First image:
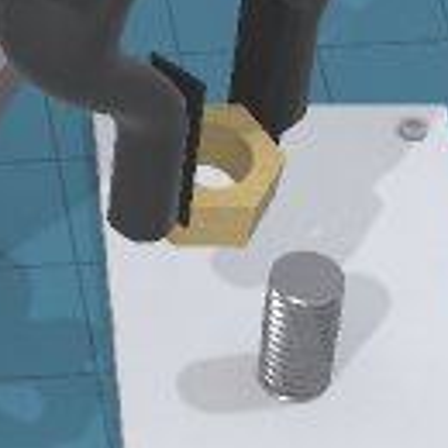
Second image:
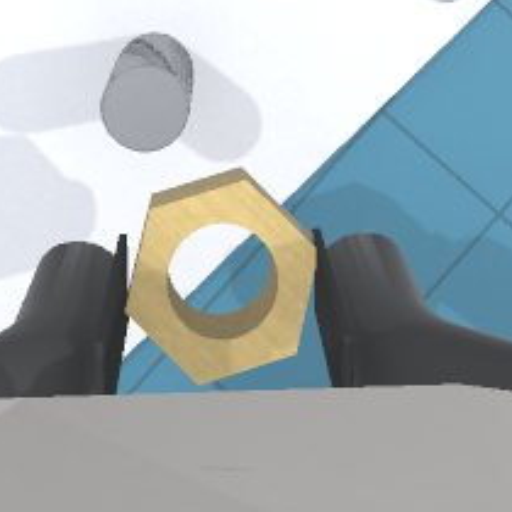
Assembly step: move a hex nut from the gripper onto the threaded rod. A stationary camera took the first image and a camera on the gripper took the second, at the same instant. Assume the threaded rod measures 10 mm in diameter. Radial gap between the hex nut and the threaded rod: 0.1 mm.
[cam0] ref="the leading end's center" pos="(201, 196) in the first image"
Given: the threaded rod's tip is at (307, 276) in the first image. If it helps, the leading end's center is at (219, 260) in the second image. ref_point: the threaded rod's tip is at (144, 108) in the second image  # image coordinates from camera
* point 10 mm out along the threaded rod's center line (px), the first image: (315, 221)
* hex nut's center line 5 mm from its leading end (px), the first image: (208, 172)
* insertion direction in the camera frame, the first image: [-0.08, 0.67, 0.74]
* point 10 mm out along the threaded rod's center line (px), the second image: (138, 133)
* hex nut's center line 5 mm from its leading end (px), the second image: (221, 272)
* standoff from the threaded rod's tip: 12 mm
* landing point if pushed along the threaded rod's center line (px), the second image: (219, 219)
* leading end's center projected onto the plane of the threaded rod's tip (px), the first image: (194, 262)
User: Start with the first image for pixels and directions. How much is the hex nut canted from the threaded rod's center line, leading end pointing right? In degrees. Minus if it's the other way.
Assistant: -5.6
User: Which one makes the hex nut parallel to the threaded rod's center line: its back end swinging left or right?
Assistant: left
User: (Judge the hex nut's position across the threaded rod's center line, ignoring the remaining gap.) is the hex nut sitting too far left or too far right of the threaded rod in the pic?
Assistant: too far left
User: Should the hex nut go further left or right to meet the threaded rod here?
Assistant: right
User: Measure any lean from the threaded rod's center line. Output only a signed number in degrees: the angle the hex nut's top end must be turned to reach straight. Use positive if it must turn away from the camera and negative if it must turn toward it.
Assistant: 6.6
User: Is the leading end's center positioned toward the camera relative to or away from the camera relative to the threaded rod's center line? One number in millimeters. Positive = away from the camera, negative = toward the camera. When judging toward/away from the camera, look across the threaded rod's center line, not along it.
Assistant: 0
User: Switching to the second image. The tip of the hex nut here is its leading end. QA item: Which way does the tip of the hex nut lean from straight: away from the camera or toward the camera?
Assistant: The tip leans 8.6° away from the camera.
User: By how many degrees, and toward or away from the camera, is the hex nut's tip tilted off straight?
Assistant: 8.6 degrees, away from the camera.
